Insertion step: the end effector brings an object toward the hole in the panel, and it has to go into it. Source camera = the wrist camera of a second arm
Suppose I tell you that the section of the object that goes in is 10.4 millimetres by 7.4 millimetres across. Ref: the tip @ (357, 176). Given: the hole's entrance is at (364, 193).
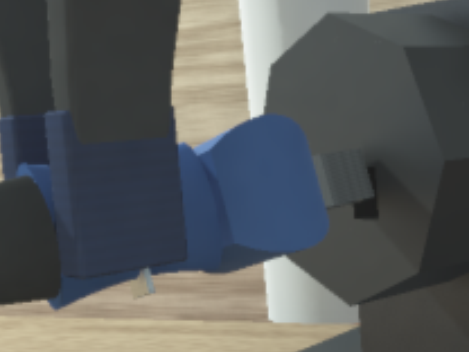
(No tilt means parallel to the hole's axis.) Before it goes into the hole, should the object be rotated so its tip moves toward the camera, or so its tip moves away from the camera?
It should be rotated so its tip moves toward the camera.

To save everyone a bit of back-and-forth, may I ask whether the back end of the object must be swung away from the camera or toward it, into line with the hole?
Away

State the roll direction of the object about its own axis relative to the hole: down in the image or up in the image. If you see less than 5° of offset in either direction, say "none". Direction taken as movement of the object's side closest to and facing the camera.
up

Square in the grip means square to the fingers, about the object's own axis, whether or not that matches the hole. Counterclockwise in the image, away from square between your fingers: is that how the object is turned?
Yes

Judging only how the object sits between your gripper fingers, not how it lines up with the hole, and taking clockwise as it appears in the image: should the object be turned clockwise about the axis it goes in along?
Yes
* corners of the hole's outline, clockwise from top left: (350, 167), (375, 167), (379, 220), (354, 218)
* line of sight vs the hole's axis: 50°

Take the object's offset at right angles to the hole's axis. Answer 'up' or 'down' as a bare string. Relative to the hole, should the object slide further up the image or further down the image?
down

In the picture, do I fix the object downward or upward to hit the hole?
Fix it downward in the picture.
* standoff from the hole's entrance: 0.002 m

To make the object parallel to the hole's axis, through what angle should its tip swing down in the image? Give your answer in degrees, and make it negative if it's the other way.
2

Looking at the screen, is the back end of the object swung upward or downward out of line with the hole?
downward
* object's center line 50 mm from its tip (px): (145, 216)
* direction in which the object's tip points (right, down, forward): [0.71, -0.16, 0.68]

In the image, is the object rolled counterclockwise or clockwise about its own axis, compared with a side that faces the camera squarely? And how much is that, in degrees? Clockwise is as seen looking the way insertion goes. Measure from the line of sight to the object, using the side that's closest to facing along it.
counterclockwise, 7°
